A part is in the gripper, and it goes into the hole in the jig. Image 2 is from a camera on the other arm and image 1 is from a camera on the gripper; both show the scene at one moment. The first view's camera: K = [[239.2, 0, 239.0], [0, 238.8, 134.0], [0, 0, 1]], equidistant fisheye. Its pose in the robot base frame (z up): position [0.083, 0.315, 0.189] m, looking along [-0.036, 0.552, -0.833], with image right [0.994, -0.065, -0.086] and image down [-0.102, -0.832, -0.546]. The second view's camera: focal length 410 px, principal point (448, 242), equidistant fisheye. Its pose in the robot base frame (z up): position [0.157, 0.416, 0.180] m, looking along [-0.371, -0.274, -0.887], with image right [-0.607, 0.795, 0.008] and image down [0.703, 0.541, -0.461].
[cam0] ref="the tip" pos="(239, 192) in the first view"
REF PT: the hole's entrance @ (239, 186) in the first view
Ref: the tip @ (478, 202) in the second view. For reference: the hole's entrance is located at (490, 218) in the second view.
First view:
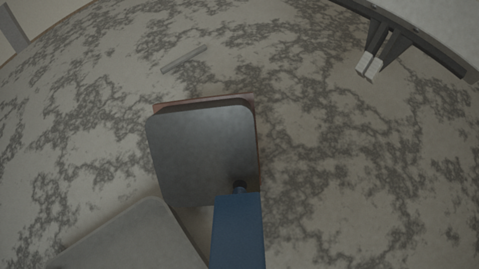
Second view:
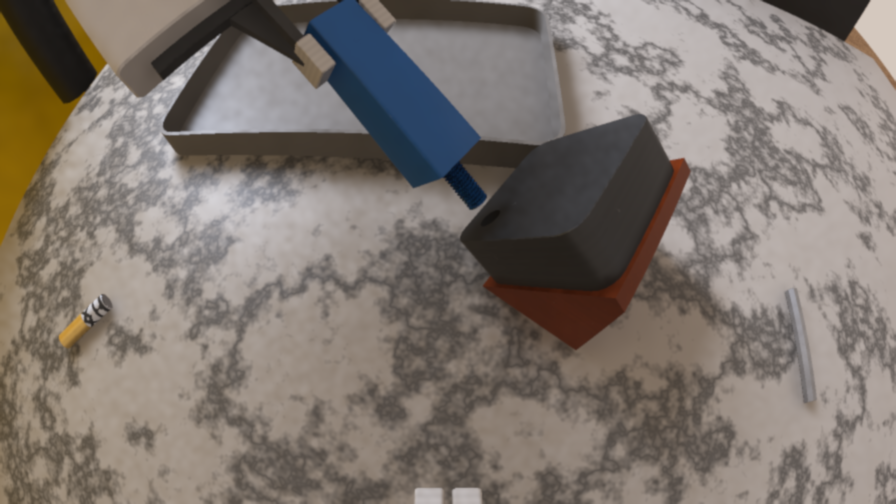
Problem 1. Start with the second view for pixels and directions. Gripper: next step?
It's lined up and straight, so slide it straight in.
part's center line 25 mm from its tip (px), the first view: (239, 215)
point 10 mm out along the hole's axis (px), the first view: (239, 193)
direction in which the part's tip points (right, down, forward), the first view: [0.00, -0.32, 0.95]
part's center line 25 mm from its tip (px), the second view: (441, 157)
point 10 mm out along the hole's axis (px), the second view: (476, 200)
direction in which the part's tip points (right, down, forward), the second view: [0.62, 0.71, 0.33]
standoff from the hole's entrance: 9 mm
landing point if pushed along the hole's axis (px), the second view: (490, 217)
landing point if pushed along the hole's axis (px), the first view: (239, 186)
